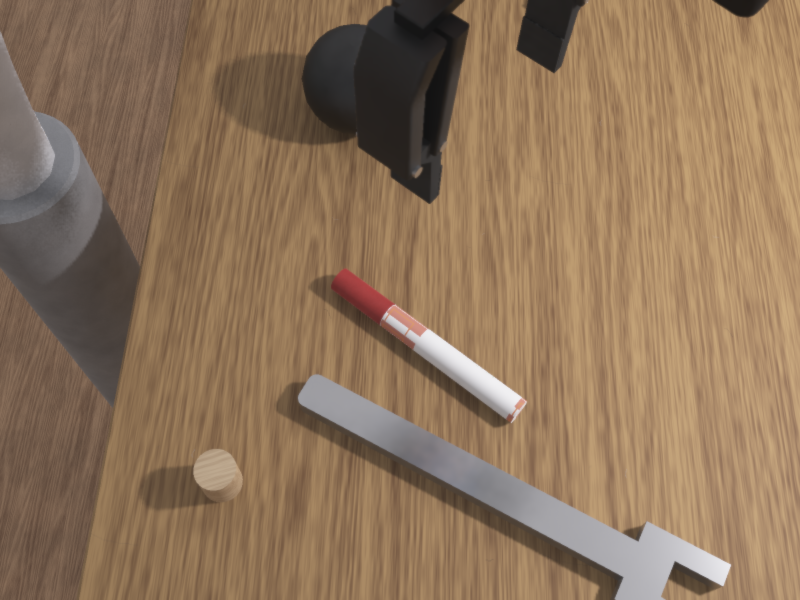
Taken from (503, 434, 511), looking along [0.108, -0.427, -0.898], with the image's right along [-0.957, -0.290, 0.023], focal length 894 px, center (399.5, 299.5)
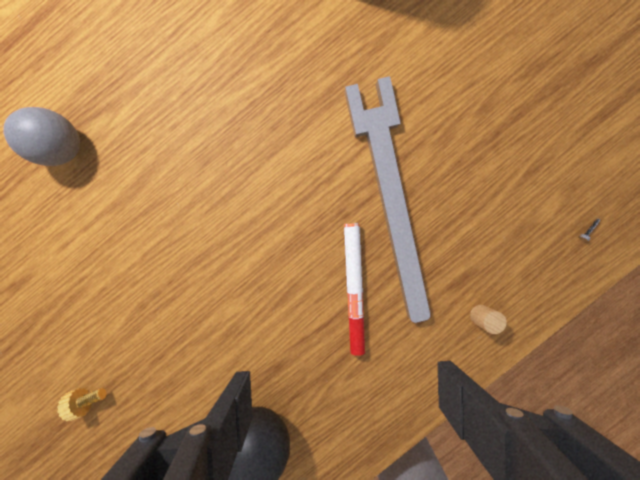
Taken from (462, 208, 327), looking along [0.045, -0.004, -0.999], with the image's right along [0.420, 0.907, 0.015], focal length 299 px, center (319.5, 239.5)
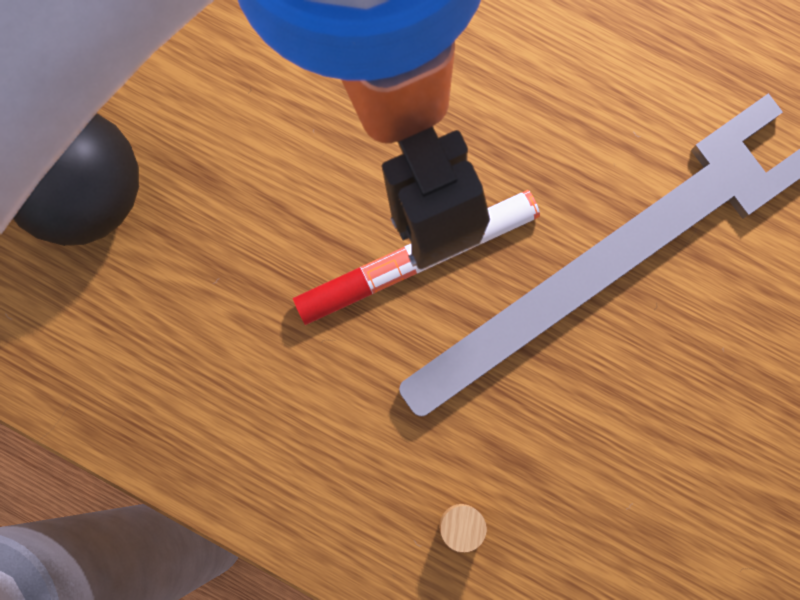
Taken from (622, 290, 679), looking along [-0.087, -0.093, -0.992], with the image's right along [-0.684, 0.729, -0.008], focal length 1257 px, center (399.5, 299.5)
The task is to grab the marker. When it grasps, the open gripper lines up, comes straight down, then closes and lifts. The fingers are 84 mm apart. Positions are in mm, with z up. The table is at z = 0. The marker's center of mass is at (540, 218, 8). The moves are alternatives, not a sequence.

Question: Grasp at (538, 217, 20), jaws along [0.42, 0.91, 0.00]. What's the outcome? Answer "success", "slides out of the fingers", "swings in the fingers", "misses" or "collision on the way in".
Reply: misses

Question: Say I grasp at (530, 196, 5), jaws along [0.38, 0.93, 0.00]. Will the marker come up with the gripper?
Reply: Yes.

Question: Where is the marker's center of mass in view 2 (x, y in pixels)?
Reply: (354, 289)

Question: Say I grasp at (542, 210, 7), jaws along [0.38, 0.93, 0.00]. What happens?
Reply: It's held firmly, and lifts cleanly.

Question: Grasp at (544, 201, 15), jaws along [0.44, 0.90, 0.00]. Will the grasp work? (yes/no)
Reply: no

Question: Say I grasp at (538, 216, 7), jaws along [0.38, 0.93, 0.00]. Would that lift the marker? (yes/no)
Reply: yes

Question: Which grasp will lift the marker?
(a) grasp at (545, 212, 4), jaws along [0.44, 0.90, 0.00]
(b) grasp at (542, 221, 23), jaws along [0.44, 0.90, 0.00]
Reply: (a)

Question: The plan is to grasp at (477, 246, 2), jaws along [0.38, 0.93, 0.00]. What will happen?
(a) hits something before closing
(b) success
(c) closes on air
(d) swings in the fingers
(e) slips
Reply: a
